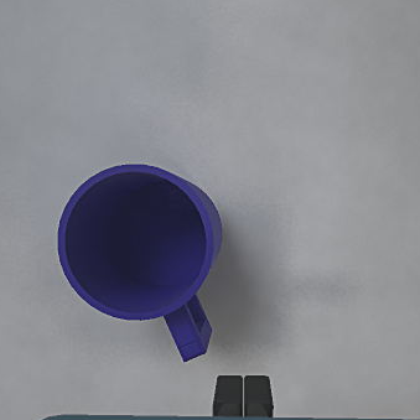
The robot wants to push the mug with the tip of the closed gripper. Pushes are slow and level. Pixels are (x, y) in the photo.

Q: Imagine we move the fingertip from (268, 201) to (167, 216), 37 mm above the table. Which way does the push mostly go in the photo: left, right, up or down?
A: left

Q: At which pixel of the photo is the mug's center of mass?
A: (159, 247)

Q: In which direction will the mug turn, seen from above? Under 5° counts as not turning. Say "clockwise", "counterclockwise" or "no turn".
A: counterclockwise
